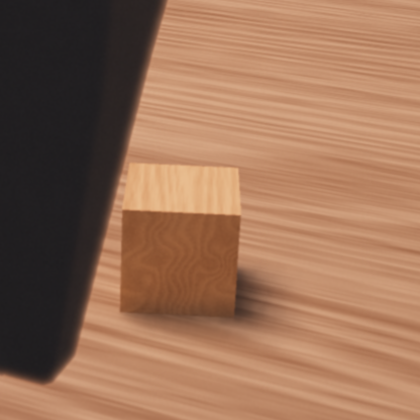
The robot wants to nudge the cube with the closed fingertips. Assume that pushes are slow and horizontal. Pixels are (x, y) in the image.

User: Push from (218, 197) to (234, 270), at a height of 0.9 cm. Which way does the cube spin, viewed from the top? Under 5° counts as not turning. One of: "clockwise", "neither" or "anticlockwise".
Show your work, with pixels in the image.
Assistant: In the image, it goes mostly down.
The center of mass is at (180, 238). Projected to the push's height, it's at (179, 265).
The push's line passes right of the center of mass.
Pushing down, right of the center of mass, turns it clockwise.
Answer: clockwise
